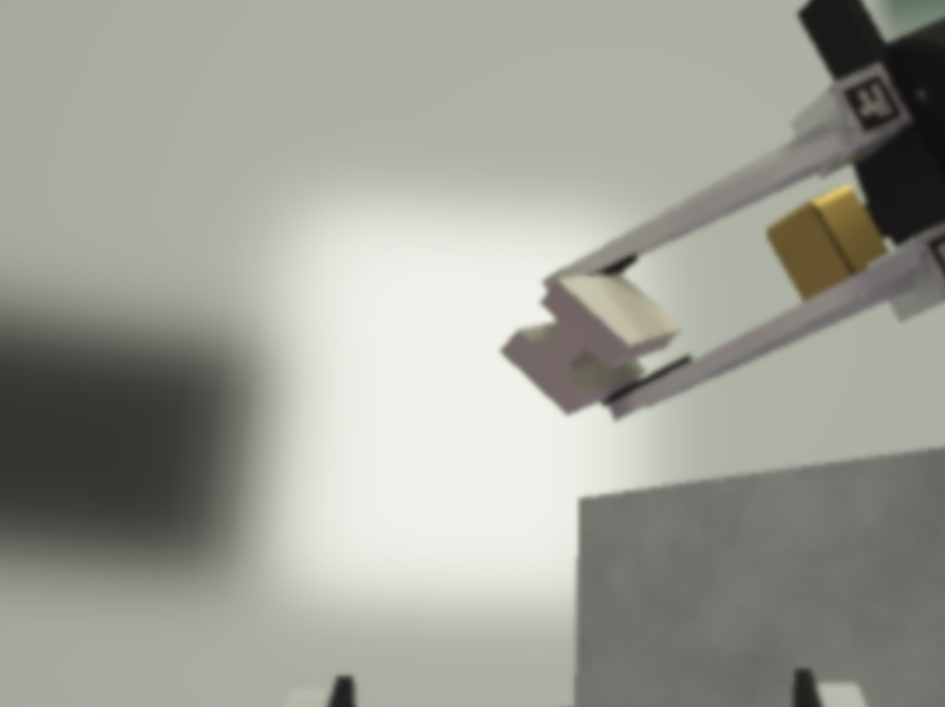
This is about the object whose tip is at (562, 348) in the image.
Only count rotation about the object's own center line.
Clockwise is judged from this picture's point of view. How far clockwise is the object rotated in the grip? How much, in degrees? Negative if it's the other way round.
-20
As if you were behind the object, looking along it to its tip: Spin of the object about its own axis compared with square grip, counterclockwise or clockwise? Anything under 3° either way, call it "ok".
clockwise
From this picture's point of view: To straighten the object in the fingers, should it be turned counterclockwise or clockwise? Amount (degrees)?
clockwise, 20°
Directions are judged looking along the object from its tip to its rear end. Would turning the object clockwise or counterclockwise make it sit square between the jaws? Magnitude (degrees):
clockwise, 20°
